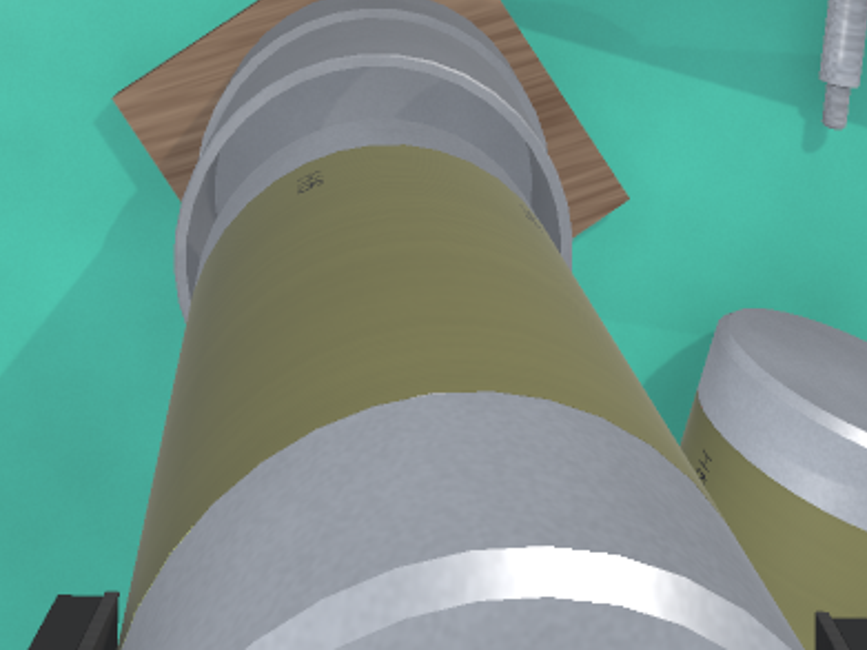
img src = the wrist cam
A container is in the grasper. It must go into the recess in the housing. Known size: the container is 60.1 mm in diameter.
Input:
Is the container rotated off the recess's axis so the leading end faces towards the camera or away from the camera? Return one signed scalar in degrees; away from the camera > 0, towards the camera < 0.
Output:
0
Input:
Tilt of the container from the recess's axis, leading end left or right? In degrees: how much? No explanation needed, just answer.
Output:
Left, 4°
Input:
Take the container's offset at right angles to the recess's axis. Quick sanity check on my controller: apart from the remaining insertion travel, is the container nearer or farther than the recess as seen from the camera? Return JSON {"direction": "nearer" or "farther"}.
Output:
{"direction": "farther"}
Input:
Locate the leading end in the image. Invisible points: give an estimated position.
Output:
(374, 291)
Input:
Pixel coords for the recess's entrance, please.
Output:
(375, 254)
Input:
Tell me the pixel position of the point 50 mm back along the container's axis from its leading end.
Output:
(405, 472)
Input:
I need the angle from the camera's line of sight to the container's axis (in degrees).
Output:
24°
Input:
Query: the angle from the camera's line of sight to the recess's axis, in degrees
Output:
22°
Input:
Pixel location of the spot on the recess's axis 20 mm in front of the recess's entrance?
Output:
(375, 305)
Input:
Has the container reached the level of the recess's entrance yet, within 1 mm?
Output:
No
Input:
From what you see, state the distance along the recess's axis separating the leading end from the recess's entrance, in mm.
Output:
7.9 mm
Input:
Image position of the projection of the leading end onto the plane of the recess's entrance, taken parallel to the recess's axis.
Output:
(374, 272)
